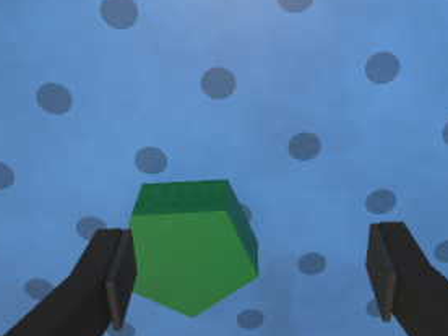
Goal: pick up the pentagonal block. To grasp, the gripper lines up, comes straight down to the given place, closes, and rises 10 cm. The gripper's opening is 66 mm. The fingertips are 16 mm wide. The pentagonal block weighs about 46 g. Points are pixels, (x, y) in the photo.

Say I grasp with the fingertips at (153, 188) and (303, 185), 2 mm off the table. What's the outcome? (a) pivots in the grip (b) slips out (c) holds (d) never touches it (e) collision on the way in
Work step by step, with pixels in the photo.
Way in: a finger hits the pentagonal block at (142, 232).
Answer: e
